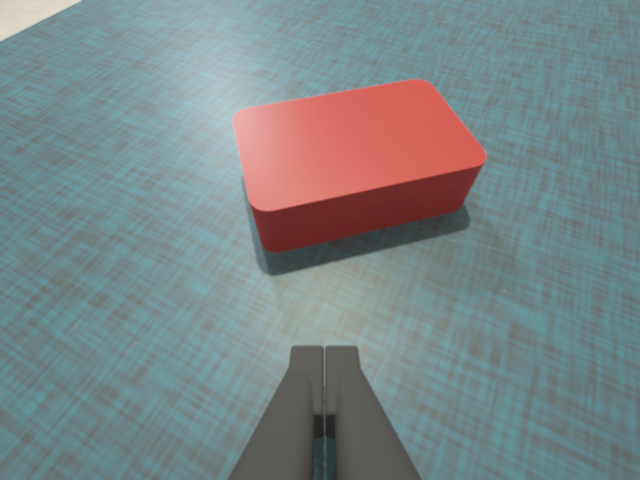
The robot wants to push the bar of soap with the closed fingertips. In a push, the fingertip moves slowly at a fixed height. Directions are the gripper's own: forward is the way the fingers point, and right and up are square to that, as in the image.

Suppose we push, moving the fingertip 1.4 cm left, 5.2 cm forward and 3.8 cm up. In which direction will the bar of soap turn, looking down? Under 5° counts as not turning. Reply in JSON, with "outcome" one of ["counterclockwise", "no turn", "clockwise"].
{"outcome": "clockwise"}

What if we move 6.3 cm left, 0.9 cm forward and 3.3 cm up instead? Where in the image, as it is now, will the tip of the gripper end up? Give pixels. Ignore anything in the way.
(98, 236)

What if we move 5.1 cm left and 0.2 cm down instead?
(148, 361)
